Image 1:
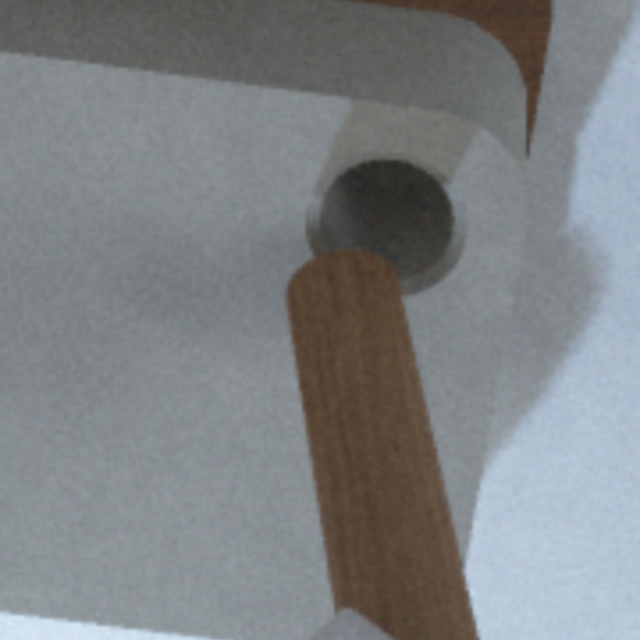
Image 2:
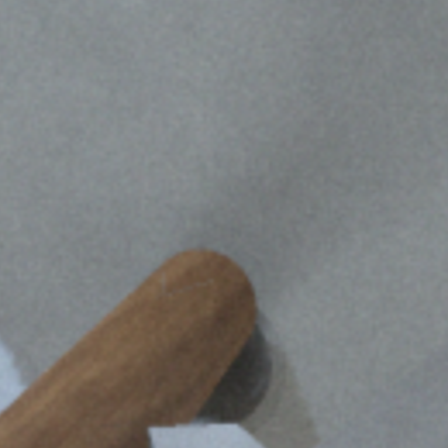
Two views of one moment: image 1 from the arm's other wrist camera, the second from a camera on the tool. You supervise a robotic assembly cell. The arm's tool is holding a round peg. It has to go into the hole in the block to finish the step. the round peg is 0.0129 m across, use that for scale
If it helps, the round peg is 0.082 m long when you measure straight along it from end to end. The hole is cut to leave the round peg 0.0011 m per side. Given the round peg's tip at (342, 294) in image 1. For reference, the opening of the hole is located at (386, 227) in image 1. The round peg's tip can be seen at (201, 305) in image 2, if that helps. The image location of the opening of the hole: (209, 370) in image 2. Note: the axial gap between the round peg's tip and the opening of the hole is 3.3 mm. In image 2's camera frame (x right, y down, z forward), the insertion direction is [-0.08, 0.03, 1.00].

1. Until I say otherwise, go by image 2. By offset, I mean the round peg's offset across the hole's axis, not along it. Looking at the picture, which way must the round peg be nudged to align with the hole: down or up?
Down
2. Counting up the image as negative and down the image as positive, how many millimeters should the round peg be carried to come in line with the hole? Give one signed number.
+8.2 mm
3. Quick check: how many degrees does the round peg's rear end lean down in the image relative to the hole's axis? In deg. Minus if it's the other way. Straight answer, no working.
-0.4
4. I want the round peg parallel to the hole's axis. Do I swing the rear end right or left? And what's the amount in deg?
15.9° right
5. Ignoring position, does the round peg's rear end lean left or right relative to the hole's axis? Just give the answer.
Left
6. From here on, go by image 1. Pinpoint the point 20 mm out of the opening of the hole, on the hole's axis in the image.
(375, 316)
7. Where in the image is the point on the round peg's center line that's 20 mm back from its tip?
(366, 417)
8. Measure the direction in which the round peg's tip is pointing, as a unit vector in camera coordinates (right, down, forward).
[-0.14, -0.71, 0.69]
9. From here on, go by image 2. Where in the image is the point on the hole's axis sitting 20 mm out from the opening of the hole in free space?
(228, 419)
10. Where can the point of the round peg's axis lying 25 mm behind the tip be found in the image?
(156, 357)
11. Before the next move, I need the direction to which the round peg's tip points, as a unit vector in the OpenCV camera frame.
[0.19, 0.04, 0.98]
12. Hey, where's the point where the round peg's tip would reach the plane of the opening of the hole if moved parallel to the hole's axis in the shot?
(198, 299)
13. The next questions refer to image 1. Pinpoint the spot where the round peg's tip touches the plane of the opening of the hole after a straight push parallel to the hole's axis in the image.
(344, 279)
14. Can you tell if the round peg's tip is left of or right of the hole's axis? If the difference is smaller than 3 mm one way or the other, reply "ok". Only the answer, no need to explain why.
Left
